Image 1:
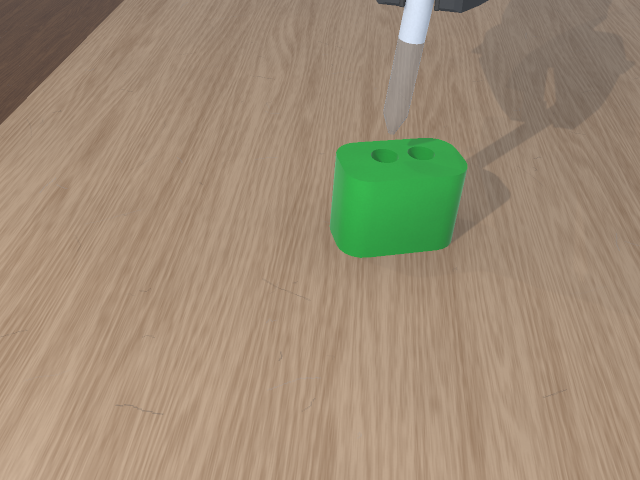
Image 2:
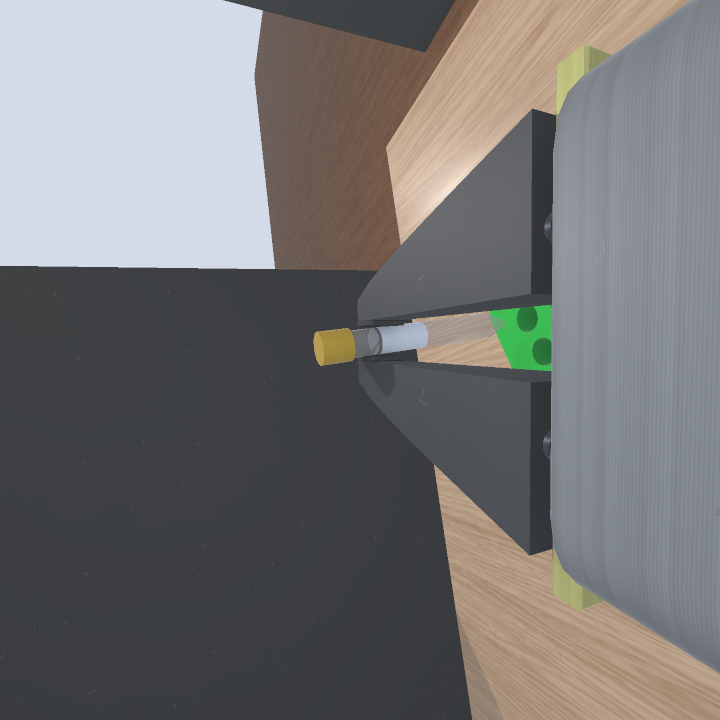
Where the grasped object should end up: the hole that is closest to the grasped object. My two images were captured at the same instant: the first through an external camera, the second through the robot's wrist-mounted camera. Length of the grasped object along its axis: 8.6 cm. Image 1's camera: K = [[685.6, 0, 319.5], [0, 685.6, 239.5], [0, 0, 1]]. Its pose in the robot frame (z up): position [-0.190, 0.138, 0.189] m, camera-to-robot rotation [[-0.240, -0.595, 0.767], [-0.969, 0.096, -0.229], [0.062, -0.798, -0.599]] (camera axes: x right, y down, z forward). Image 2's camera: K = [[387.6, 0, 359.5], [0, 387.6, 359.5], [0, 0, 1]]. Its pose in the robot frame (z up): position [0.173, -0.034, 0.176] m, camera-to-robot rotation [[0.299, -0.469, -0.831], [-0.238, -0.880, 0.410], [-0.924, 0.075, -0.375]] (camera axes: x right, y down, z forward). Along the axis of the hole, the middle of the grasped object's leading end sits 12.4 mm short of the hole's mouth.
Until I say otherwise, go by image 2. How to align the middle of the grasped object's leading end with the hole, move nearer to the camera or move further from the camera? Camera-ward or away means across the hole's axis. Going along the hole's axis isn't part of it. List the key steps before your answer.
Image 2: tip at (503, 323), hole at (526, 318)
Image 1: tip at (391, 133), hole at (384, 155)
Let g be the gap along the axis, d the offset away from image 2's camera, and s the offset downward in image 2
s ≈ 1.7 mm
In image 2 it looks 9.8 mm out along the axis: 0.7 g + 0.71 d = 9.8
In image 1 it looks 9.9 mm out along the axis: 0.87 g - 0.48 d - 0.08 s = 9.9
Solving: g = 12.4 mm, d = 1.6 mm
=> nearer
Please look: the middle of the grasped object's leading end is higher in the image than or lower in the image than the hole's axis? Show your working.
Tip at (503, 323), hole at (526, 318)
Gap along the axis ≈ 12.4 mm
Pushed straight in, it lands at (524, 322)
Its miss has a component of 3.8 px toward the bottom of the picture
Scale that way ≈ 2.2 px/mm
Offset = 3.8 / 2.2 = 1.7 mm
=> lower
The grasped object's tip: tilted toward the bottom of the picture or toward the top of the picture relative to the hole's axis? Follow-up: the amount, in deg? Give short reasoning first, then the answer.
Tip at (503, 323)
50 mm back along its center line: (404, 337)
If it were straight, that would be at (404, 328)
The difference has a component of 8.5 px toward the bottom of the picture
At about 2.52 px/mm, that's 8.5 / 2.52 = 3.4 mm
Its back end leans asin(3.4 / 50) = 4° that way, so its tip points toward the top of the picture
=> 4° up
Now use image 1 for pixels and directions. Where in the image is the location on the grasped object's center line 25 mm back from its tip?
(402, 79)
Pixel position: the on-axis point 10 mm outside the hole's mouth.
(387, 135)
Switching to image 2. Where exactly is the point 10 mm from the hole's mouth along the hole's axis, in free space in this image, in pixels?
(509, 319)
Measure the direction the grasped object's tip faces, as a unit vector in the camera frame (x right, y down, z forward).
[0.92, -0.14, 0.36]
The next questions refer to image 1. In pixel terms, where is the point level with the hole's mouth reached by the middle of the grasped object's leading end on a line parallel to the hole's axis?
(387, 158)
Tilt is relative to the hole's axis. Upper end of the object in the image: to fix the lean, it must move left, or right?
left
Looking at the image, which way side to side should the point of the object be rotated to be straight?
Right
